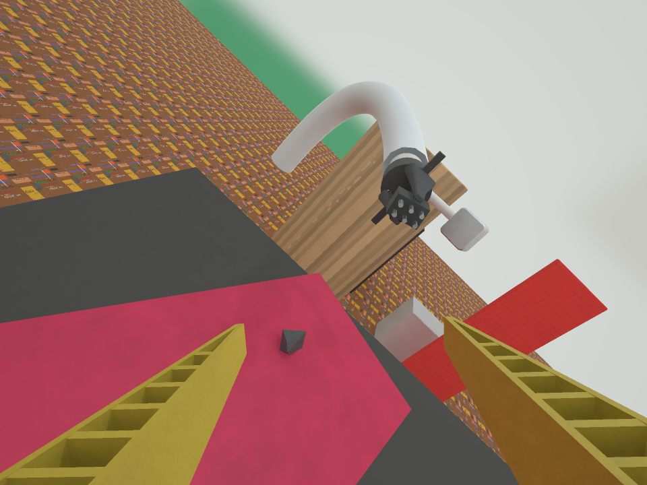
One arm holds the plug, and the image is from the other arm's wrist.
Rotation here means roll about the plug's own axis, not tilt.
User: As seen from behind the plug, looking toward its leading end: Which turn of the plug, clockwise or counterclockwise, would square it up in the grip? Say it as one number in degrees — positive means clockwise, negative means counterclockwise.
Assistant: -12
